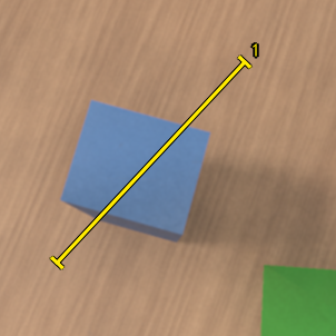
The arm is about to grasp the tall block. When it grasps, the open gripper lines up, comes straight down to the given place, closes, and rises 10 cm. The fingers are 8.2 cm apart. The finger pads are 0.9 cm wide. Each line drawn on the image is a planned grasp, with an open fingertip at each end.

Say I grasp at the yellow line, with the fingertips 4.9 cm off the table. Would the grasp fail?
No
